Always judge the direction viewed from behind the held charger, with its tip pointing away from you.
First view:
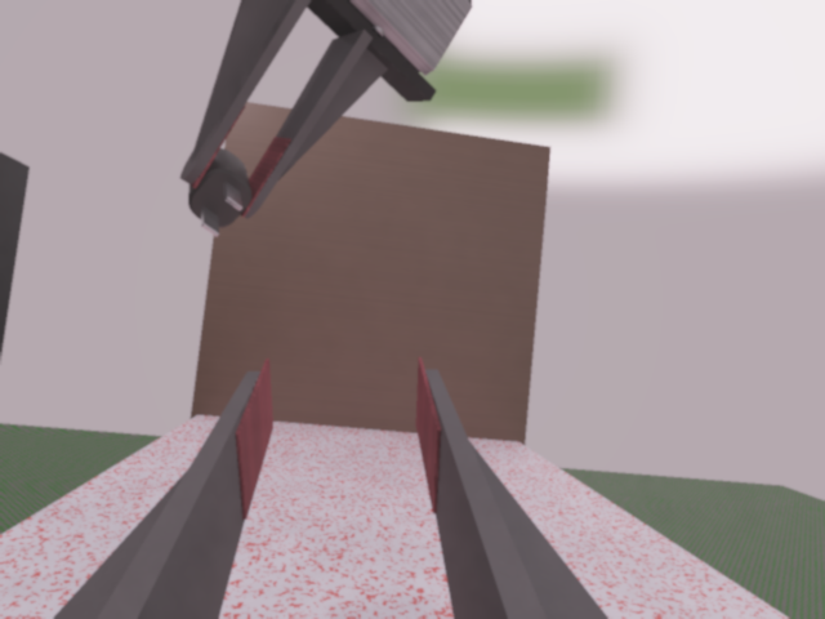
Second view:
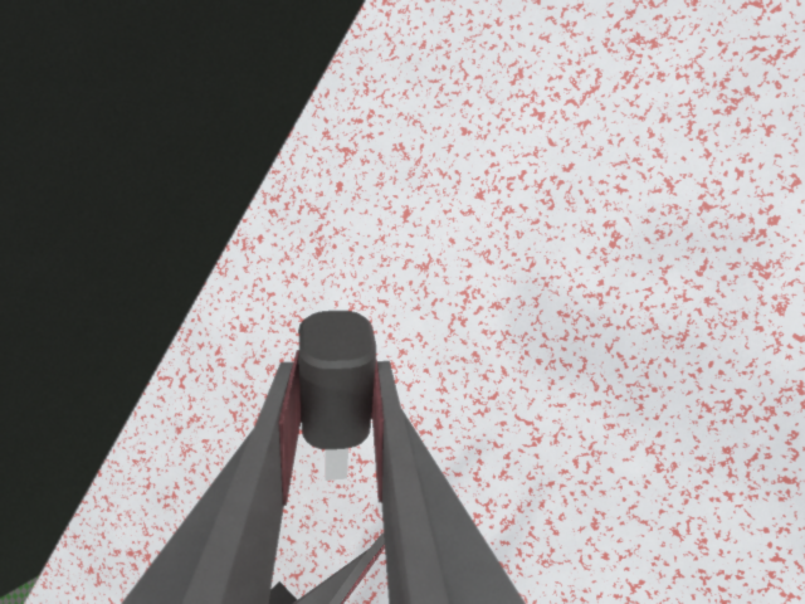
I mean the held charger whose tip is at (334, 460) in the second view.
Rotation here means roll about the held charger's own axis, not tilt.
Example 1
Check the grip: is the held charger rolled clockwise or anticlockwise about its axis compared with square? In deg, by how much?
5° anticlockwise
